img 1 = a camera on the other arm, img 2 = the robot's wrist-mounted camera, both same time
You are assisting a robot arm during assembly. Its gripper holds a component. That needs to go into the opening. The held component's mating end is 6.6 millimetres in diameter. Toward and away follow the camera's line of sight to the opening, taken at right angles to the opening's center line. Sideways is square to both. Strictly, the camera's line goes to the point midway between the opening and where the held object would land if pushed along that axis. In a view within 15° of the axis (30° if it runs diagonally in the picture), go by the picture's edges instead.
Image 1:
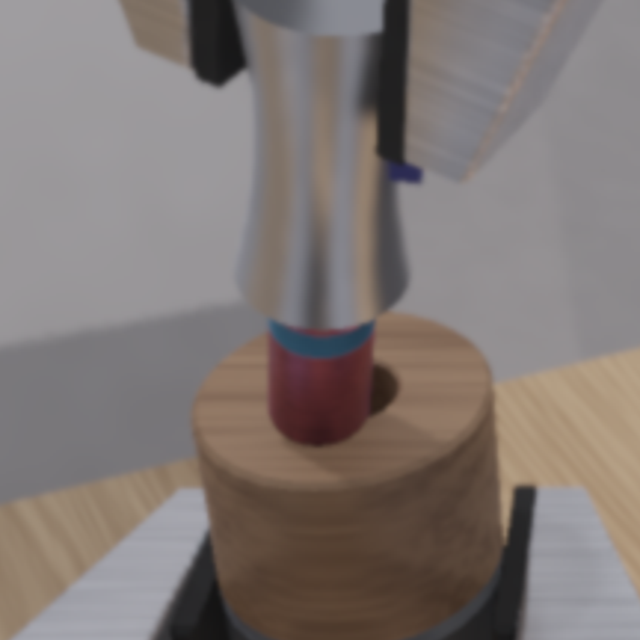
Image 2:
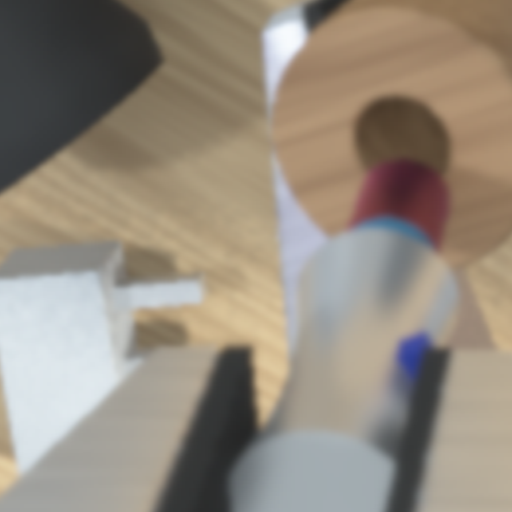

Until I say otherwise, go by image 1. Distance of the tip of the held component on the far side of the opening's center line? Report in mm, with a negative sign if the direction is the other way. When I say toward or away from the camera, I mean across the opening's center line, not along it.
-3.1
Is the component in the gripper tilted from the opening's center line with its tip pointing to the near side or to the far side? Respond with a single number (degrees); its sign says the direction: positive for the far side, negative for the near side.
12
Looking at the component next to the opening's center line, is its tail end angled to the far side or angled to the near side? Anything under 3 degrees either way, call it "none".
Near side
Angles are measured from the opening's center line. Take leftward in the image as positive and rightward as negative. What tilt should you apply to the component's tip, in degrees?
-6°
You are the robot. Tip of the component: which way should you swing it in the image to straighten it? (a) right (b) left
a
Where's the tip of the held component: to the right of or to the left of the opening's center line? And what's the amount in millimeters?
Left, 1.7 mm
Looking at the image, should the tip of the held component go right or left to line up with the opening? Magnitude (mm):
Right, 1.7 mm
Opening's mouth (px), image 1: [343, 389]
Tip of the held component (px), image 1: [319, 410]
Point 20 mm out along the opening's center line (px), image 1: [312, 128]
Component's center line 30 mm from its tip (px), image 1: [330, 40]
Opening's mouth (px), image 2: [401, 144]
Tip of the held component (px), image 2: [405, 196]
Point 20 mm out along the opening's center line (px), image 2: [285, 269]
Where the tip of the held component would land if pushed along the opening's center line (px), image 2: [410, 191]
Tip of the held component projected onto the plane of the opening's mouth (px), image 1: [321, 420]
